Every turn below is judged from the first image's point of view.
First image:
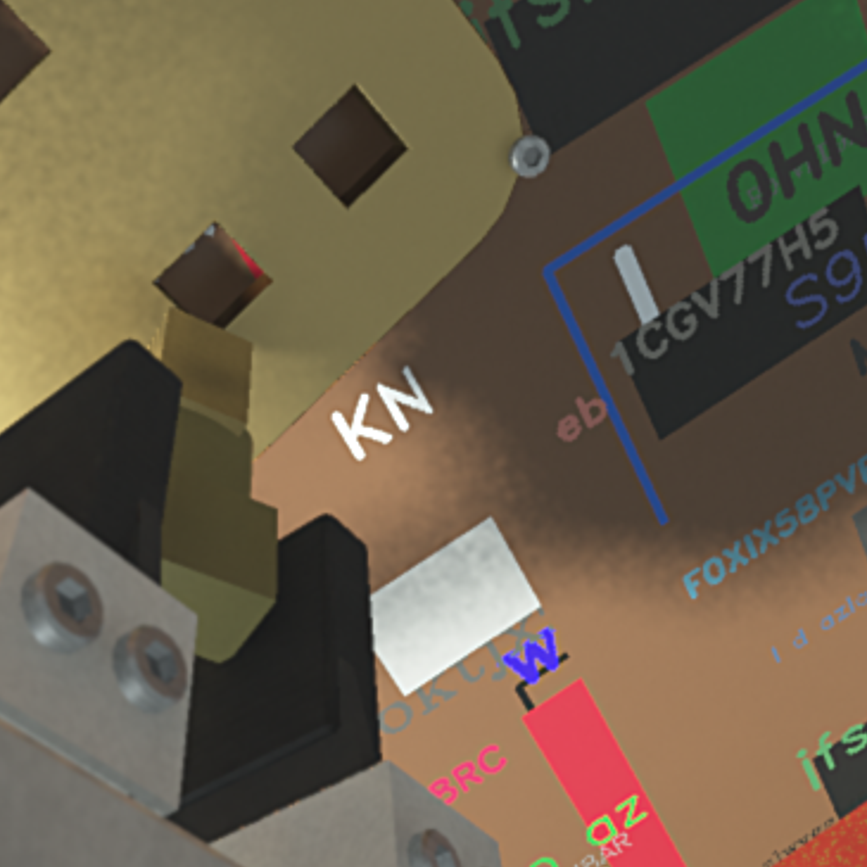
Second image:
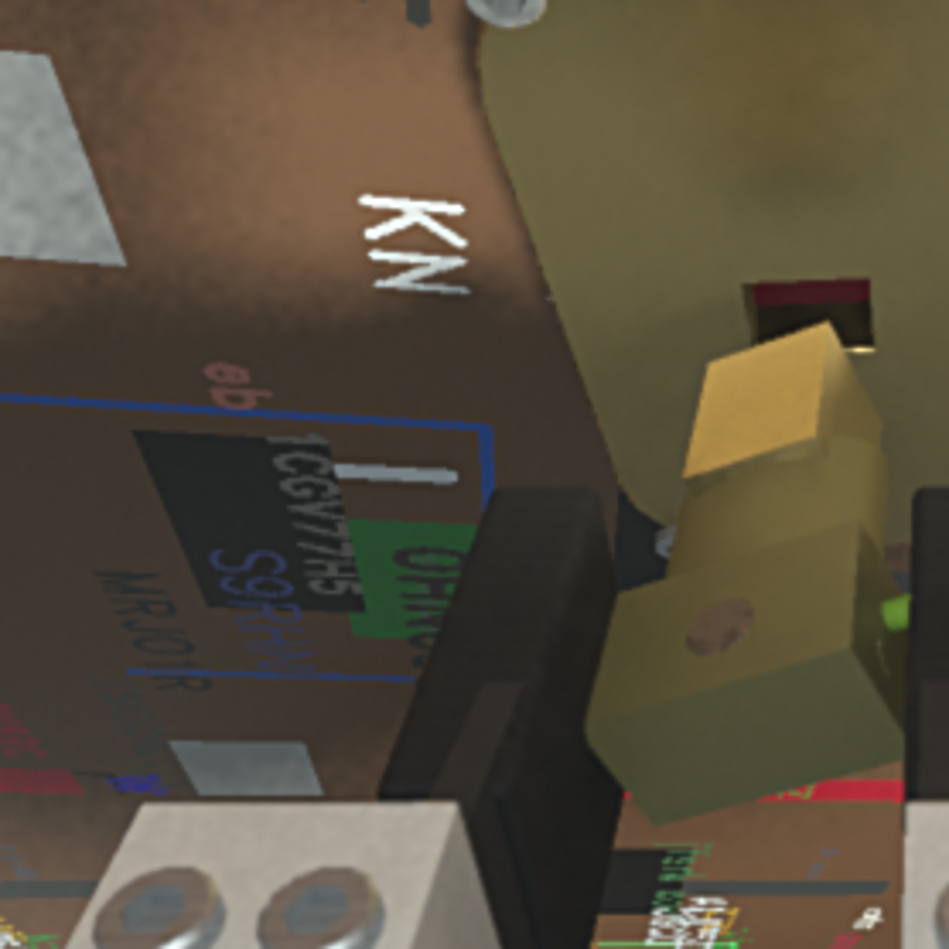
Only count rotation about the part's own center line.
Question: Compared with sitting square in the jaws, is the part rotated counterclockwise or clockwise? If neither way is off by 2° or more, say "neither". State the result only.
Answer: Counterclockwise
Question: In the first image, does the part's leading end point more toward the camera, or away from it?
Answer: Away
